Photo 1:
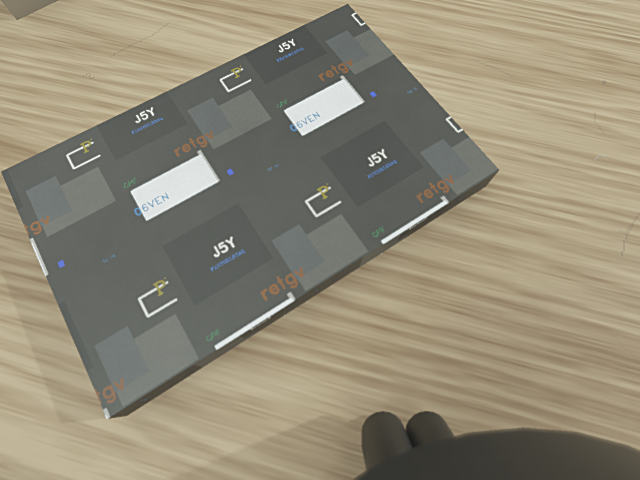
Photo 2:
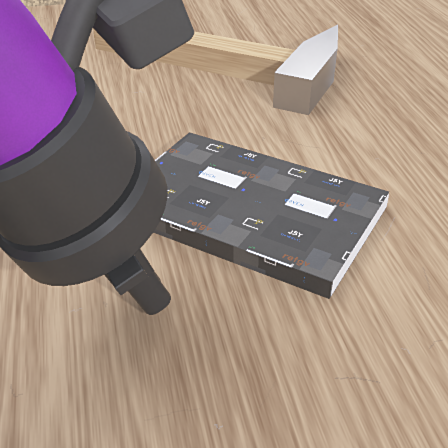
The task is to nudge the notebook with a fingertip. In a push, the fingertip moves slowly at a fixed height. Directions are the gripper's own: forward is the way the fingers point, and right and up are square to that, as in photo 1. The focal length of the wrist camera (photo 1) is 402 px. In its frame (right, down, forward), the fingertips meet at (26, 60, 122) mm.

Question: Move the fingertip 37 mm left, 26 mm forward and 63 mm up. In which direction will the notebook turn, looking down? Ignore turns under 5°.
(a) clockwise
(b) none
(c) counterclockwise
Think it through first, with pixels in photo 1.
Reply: The push goes from (404, 436) to (286, 228).
In photo 1, it goes mostly up.
The center of mass is at (253, 179).
The push's line passes through the center of mass.
Pushing up, through the center of mass, slides it with almost no turn.
Answer: b
